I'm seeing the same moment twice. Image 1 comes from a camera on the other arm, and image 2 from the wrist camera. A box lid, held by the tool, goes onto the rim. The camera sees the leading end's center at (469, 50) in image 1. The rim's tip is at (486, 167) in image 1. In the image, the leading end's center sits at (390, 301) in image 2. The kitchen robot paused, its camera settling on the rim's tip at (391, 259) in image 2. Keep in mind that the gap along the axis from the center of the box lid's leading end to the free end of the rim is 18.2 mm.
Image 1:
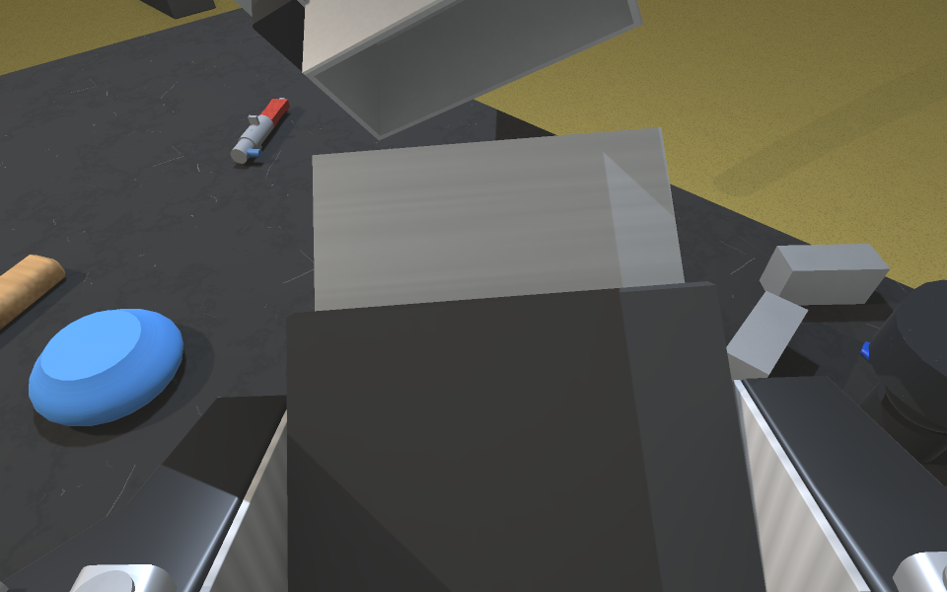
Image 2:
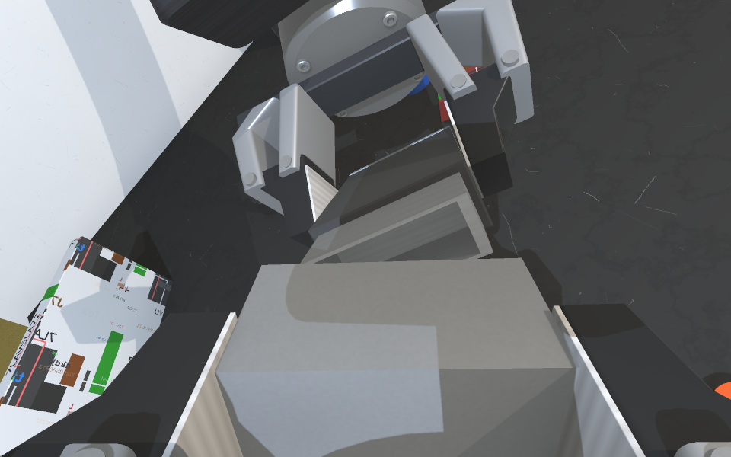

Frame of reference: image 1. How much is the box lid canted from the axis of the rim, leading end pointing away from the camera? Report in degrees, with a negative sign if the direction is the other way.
-11

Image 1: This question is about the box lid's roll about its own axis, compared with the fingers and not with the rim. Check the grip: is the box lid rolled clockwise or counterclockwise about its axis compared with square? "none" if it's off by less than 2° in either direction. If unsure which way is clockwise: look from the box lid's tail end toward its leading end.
none

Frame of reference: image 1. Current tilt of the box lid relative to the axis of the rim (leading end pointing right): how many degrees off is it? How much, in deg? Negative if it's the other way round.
+1

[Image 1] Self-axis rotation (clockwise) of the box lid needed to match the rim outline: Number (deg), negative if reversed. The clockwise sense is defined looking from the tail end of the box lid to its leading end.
-25

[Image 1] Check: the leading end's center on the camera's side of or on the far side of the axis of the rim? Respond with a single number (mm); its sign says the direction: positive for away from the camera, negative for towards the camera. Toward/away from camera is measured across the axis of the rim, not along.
+0.6

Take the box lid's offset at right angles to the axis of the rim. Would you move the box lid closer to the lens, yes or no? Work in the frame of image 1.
Yes
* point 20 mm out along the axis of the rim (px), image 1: (475, 36)
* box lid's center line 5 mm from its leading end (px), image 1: (466, 24)
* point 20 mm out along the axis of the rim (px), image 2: (383, 305)
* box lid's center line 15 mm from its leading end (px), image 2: (392, 363)
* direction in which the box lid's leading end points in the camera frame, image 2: [0.03, -0.49, 0.87]
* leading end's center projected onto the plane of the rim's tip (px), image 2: (396, 260)
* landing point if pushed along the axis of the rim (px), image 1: (479, 170)

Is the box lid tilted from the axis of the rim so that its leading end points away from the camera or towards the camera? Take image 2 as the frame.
towards

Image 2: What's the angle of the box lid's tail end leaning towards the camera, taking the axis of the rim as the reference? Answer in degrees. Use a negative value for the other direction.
-8
